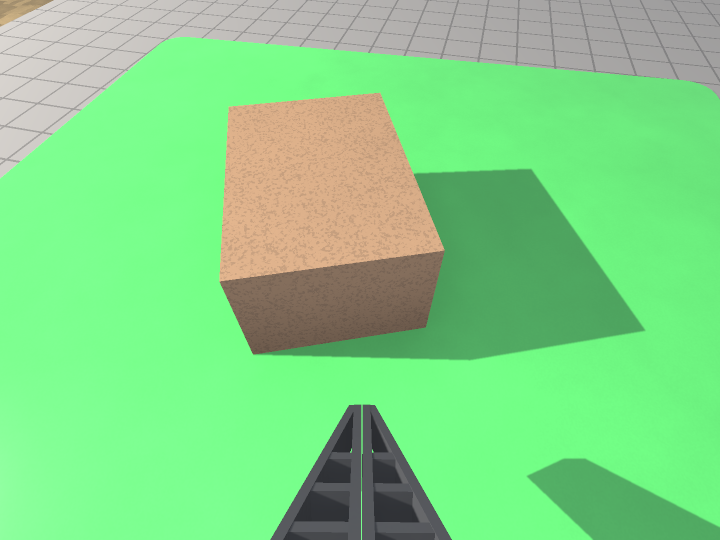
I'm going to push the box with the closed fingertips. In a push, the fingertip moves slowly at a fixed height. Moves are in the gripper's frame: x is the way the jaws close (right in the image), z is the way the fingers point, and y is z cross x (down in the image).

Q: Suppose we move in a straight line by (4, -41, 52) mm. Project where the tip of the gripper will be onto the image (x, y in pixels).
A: (374, 240)

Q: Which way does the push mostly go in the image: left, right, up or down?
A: up

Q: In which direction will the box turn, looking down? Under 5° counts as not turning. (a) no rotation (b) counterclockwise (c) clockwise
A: b

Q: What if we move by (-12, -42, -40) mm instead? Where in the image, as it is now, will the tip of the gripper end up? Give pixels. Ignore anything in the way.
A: (285, 332)

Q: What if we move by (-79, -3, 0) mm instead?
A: (69, 409)

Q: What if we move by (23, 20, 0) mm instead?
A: (444, 484)

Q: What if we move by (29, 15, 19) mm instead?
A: (452, 429)

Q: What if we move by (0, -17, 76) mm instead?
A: (362, 285)

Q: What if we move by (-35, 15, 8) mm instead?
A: (244, 449)

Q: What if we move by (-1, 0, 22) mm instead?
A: (359, 381)

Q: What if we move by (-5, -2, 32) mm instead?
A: (347, 361)
